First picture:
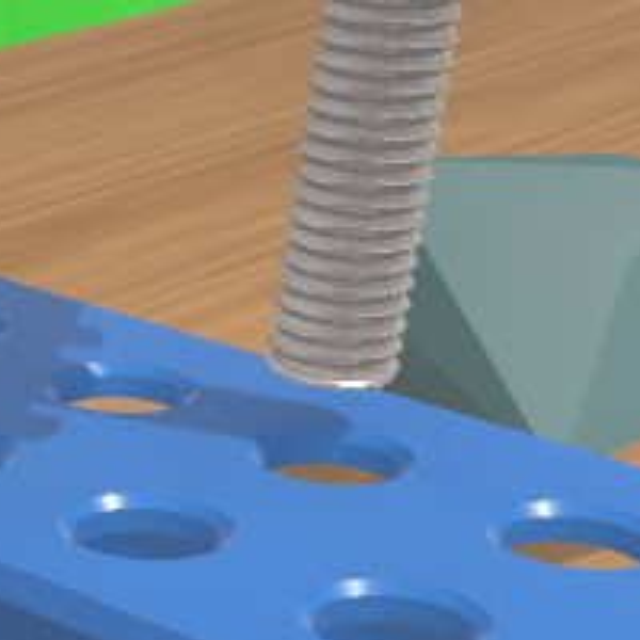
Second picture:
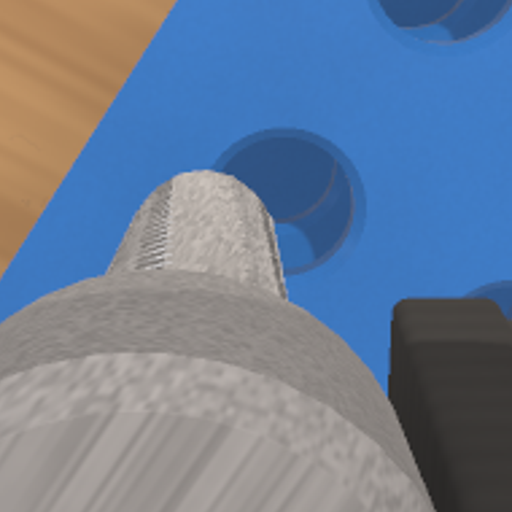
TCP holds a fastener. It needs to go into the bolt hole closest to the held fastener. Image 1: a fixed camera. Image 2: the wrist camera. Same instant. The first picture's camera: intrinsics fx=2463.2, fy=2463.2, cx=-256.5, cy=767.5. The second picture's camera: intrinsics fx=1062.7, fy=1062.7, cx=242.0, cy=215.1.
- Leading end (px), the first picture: (330, 369)

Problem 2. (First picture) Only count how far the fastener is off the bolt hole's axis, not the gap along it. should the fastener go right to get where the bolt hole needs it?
yes
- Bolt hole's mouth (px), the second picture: (282, 210)
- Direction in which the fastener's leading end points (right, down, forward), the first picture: [-0.04, 0.87, 0.48]
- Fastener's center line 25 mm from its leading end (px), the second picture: (195, 299)

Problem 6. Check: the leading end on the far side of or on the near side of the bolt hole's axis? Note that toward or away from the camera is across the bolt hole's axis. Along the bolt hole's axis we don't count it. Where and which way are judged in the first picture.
Far side

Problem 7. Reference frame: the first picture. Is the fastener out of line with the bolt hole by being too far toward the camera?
No
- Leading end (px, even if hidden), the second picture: (203, 239)
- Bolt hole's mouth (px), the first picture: (331, 454)
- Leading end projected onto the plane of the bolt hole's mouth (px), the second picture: (205, 223)
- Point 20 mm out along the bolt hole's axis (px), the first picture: (349, 289)

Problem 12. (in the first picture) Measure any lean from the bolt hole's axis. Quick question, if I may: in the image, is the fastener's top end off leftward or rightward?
It is off 3° rightward.

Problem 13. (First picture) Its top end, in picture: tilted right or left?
right
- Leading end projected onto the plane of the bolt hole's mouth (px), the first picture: (323, 428)
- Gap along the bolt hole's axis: 7.4 mm

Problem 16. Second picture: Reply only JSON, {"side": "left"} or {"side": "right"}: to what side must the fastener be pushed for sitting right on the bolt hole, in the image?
{"side": "right"}

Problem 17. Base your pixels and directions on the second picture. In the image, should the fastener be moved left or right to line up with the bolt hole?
Right

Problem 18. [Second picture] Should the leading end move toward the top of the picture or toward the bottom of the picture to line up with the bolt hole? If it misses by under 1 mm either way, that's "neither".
Up
